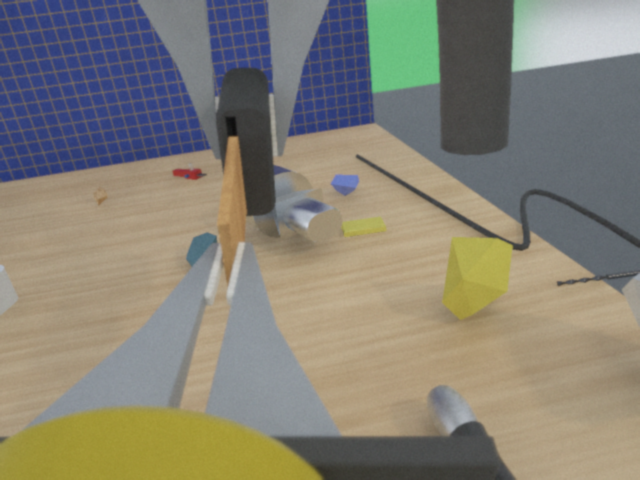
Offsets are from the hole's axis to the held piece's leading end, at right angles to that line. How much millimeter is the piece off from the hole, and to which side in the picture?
1.7 mm to the right

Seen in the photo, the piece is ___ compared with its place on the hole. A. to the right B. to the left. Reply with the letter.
A

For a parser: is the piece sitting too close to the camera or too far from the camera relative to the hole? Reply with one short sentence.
It is too far from the camera.

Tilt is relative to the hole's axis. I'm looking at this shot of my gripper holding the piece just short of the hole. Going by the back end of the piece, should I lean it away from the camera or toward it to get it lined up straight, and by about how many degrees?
Toward the camera, 2°

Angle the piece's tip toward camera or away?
away
